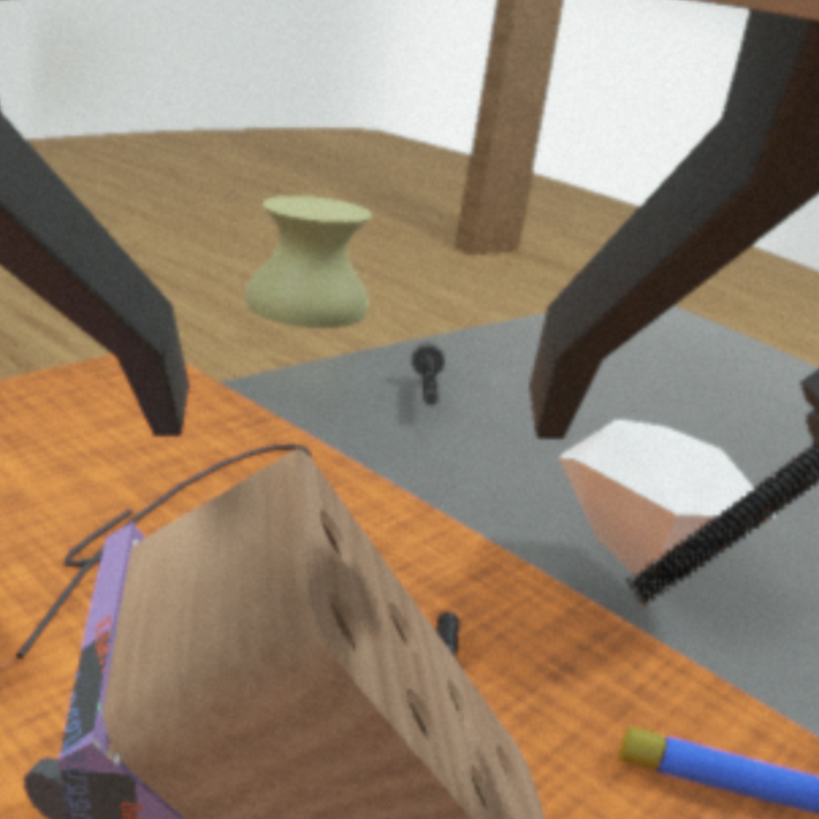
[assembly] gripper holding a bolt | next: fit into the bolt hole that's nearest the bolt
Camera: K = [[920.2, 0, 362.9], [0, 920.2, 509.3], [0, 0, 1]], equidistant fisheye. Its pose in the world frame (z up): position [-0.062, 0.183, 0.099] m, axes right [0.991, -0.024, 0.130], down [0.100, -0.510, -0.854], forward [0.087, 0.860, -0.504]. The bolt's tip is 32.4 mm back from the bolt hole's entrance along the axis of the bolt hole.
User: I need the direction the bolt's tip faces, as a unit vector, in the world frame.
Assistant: [-0.74, -0.14, -0.66]
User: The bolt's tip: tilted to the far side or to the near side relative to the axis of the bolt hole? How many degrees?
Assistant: 0.8° to the near side
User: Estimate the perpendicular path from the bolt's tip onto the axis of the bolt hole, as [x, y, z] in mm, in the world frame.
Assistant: [1.2, -1.9, -1.4]
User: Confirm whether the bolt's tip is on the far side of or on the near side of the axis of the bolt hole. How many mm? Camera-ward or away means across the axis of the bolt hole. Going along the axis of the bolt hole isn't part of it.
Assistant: Can't tell exactly from this view: somewhere between 7.0 mm to the near side and 3.0 mm to the far side. A closer look or another angle would help.
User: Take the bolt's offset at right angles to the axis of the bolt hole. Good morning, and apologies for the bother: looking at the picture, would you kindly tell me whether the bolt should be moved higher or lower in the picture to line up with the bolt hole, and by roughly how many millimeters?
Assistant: Lower, by 2.7 mm
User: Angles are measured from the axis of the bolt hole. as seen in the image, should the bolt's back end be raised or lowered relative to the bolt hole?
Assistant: it should be lowered.
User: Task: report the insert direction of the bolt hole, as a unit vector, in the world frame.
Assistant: [-0.79, -0.06, -0.61]
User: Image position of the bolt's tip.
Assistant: (634, 593)
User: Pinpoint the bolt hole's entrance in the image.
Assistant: (459, 703)
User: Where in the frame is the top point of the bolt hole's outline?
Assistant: (450, 685)
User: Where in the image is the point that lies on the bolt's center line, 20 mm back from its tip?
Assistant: (737, 521)
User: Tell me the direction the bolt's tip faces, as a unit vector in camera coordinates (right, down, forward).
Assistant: [-0.81, 0.57, 0.15]
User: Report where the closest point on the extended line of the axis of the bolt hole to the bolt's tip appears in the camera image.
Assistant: (642, 608)
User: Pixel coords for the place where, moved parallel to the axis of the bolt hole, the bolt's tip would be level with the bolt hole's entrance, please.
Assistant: (452, 688)
